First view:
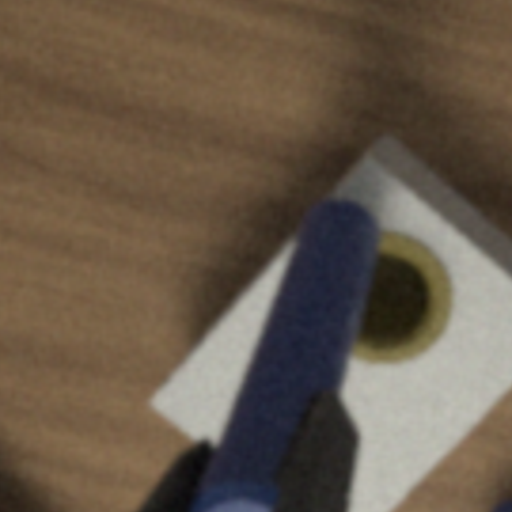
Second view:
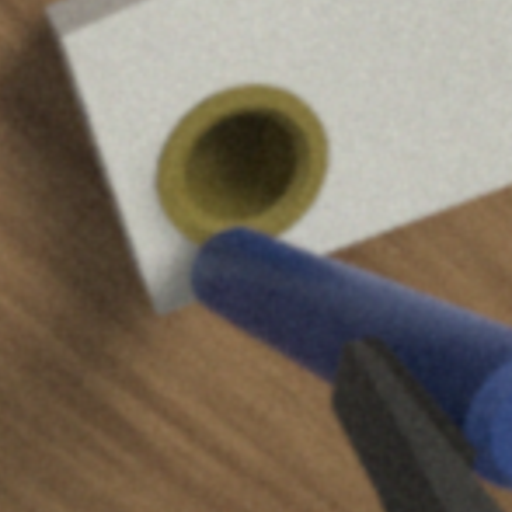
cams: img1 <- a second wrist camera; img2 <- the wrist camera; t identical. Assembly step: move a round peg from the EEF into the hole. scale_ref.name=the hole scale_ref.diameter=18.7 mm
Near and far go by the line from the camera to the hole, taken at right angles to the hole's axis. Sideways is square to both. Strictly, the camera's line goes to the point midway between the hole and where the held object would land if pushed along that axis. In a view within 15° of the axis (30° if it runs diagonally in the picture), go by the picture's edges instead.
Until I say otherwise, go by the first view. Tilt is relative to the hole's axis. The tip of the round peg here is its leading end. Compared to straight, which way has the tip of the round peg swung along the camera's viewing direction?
Toward the camera
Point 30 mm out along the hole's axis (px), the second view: [302, 242]
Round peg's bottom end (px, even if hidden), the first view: [342, 228]
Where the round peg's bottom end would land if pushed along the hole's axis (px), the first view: [344, 226]
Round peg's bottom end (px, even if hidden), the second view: [230, 270]
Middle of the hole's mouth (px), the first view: [382, 299]
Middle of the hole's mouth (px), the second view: [242, 172]
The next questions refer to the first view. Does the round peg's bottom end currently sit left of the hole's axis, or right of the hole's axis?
Left
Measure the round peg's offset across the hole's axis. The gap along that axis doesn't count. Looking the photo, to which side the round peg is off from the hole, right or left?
Left
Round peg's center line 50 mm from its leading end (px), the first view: [290, 394]
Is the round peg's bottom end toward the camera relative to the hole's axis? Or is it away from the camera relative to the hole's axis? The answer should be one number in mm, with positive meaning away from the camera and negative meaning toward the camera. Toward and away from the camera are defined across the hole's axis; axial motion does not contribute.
-10.7
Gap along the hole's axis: 1.6 mm
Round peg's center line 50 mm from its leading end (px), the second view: [389, 348]
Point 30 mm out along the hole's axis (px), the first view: [359, 361]
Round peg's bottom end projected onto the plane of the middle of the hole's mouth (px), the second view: [227, 266]
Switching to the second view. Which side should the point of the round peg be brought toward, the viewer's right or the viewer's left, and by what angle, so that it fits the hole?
The viewer's right, 6°
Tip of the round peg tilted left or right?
Left
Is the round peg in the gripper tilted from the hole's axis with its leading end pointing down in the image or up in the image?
Down
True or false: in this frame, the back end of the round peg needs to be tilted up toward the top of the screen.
False
